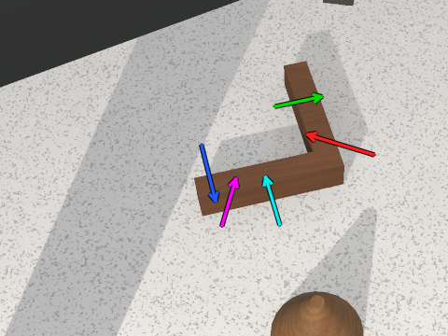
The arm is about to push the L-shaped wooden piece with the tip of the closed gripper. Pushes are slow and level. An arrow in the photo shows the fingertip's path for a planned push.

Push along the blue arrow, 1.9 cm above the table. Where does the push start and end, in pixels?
From (201, 145) to (215, 200)

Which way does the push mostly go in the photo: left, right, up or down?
down

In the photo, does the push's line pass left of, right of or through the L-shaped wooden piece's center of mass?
Left of it

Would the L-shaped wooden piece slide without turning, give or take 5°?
No
